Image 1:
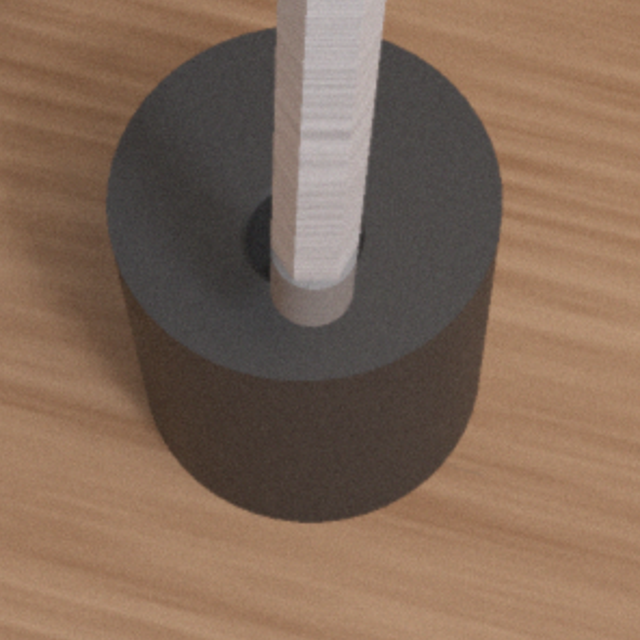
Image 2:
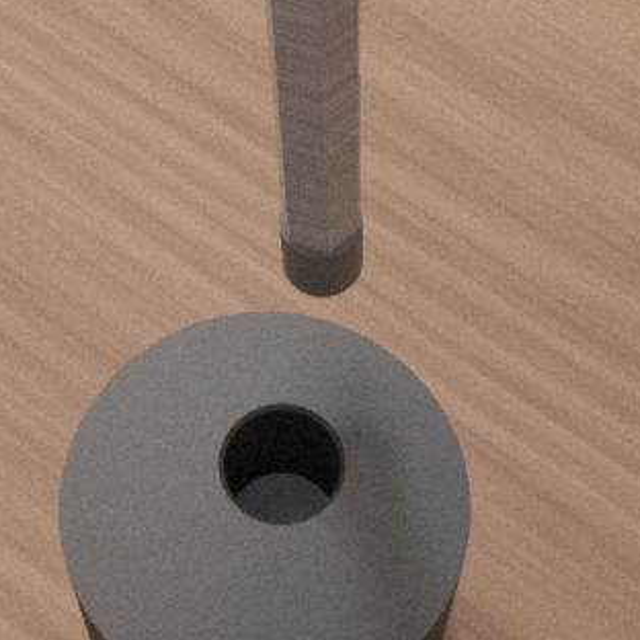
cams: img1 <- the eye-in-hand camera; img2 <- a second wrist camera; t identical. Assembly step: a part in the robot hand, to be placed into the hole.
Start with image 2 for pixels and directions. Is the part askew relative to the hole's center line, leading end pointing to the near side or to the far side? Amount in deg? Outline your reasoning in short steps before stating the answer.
If it were straight, the part would be seen about 24° from end-on
It's seen about 26° from end-on
Its rear end leans 26 - 24 = 2° to the far side, so its leading end points to the near side
=> near side, 2°
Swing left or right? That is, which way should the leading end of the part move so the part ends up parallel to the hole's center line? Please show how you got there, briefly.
Leading end at (322, 264)
50 mm back along its center line: (312, 28)
If it were straight, that would be at (332, 43)
The difference has a component of 20.0 px left
At about 10.95 px/mm, that's 20.0 / 10.95 = 1.8 mm
Its rear end leans asin(1.8 / 50) = 2° that way, so its leading end points right
=> left
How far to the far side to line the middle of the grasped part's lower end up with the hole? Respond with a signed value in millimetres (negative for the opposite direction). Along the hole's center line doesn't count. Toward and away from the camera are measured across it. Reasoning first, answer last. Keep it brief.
Image 2: leading end at (322, 264), hole at (282, 463)
Image 1: leading end at (311, 291), hole at (302, 234)
Let g be the gap along the axis, d the offset away from image 2's camera, and s the offset to the right in image 2
s ≈ 4.2 mm
In image 2 it looks 22.1 mm out along the axis: 0.32 g + 0.95 d - 0.02 s = 22.1
In image 1 it looks -6.2 mm out along the axis: 0.43 g - 0.87 d - 0.26 s = -6.2
Solving: g = 21.0 mm, d = 16.3 mm
=> -16.3
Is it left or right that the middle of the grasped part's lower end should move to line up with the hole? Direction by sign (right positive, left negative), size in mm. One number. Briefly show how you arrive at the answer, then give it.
Leading end at (322, 264), hole at (282, 463)
Gap along the axis ≈ 21.1 mm
Pushed straight in, it lands at (319, 335)
Its miss has a component of 35.0 px right
Scale that way ≈ 8.37 px/mm
Offset = 35.0 / 8.37 = 4.2 mm
=> -4.2
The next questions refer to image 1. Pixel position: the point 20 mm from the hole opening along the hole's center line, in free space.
(299, 158)
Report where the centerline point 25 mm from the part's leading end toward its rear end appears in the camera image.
(318, 192)
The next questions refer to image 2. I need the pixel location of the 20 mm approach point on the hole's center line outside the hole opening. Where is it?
(282, 404)
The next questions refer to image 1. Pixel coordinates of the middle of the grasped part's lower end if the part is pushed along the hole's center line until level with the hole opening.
(314, 364)
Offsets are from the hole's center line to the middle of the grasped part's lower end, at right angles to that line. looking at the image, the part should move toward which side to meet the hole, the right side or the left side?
the left side
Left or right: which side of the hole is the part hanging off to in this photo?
right
